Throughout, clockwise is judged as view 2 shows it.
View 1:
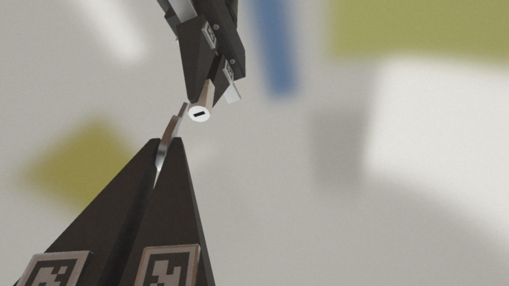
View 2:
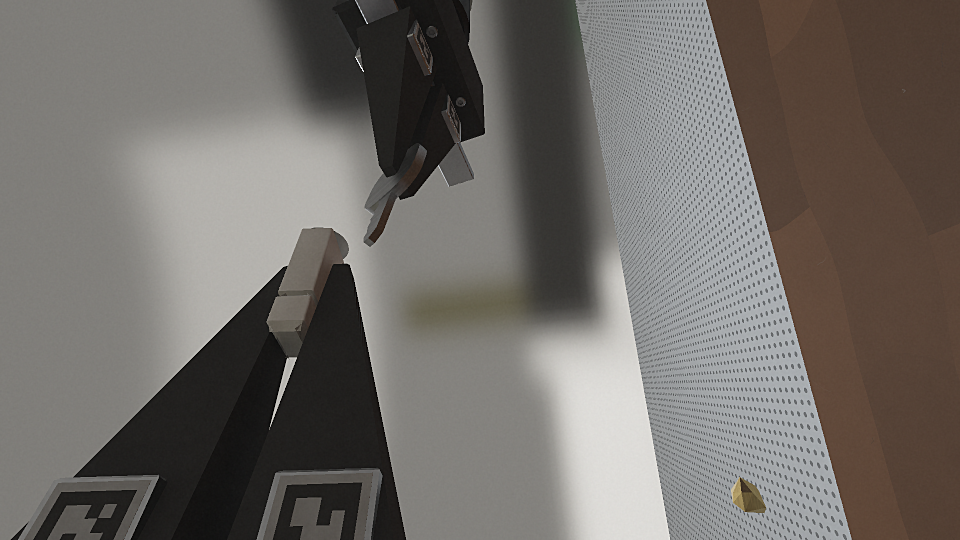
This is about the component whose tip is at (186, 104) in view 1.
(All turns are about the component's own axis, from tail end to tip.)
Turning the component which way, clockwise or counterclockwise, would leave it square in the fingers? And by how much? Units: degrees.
24° clockwise

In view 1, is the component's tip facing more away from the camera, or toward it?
Away

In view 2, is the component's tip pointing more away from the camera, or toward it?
Toward
